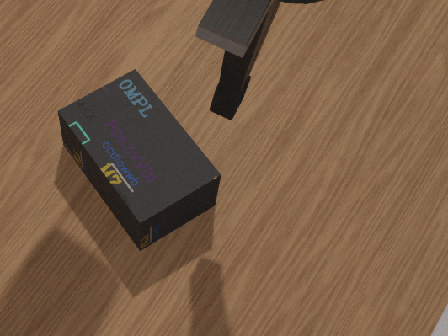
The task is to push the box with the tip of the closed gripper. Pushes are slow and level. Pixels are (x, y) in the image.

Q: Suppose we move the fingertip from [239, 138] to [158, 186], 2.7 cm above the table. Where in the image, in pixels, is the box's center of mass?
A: [137, 158]

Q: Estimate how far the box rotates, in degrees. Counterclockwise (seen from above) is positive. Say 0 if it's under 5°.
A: -35
